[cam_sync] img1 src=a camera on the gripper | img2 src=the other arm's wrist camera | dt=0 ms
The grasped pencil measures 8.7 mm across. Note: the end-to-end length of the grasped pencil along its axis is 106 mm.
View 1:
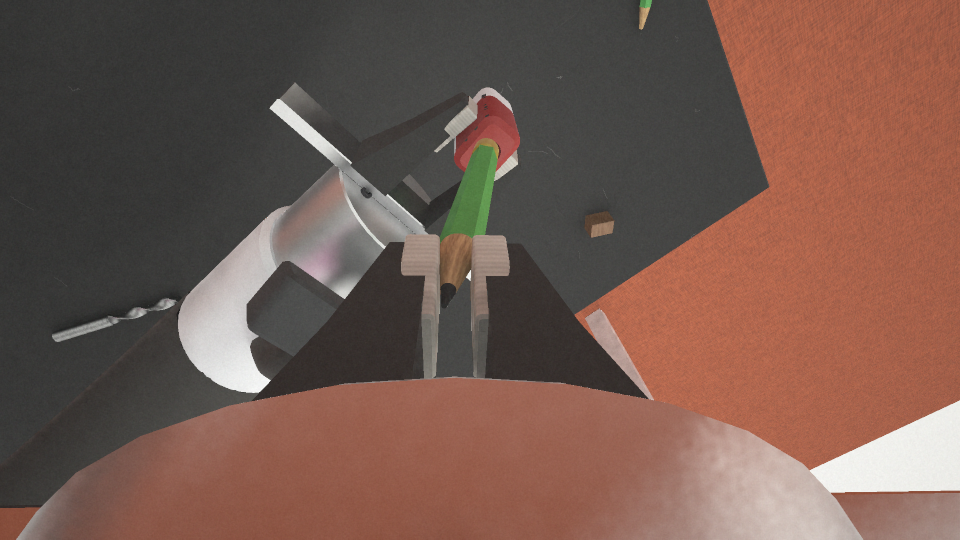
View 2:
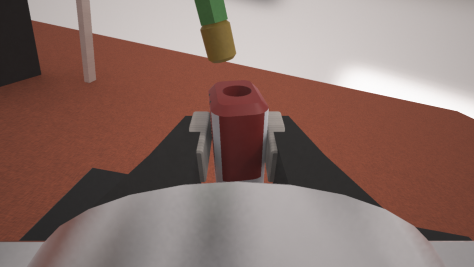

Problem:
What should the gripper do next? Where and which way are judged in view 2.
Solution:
Swing the grasped pencil's rear end 11 deg to the right and 2 deg toward the viewer, pivoting on its leading end. Move the grasped pencil 4.1 mm to the right and 2.3 mm toward the viewer. Then slide it straight in.
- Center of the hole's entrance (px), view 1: (488, 152)
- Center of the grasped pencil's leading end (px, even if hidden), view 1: (486, 150)
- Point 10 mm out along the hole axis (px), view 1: (489, 163)
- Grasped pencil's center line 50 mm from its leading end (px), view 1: (474, 193)
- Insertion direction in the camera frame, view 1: [-0.04, -0.59, 0.80]
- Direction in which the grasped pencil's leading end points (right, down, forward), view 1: [0.07, -0.45, 0.89]
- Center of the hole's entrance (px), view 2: (236, 90)
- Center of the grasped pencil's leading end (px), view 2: (223, 59)
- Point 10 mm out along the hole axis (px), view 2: (236, 58)
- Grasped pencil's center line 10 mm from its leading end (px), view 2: (214, 24)
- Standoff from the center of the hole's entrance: 9.2 mm
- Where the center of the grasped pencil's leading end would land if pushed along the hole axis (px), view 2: (224, 88)
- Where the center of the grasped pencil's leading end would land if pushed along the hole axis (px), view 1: (485, 140)

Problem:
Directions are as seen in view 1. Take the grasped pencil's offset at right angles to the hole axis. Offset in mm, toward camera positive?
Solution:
4.6 mm

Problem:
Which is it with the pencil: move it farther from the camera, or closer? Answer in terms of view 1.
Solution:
Move it farther from the camera, 4.6 mm.
